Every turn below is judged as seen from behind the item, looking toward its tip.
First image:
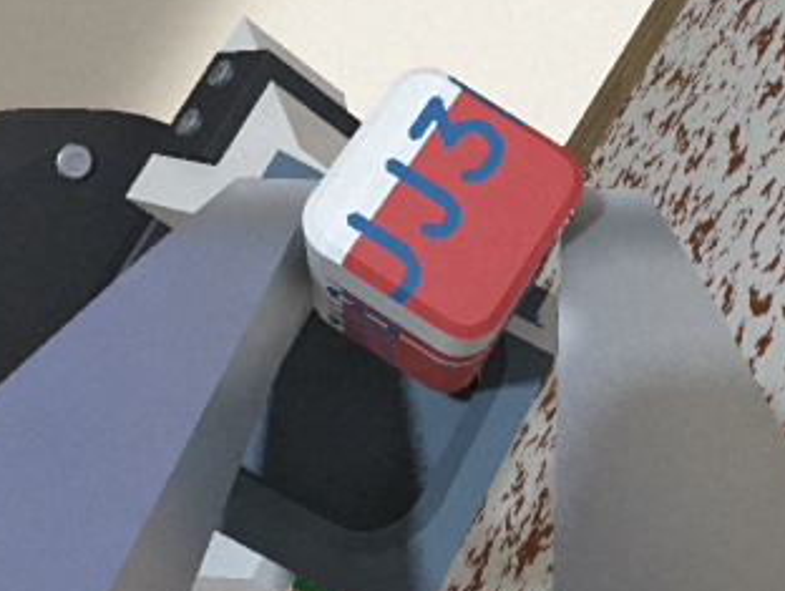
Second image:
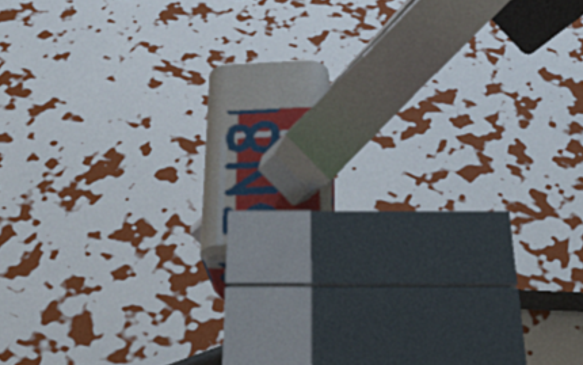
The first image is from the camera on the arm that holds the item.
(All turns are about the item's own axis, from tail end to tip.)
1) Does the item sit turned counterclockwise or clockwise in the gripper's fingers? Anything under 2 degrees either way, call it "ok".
clockwise
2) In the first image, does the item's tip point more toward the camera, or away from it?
away
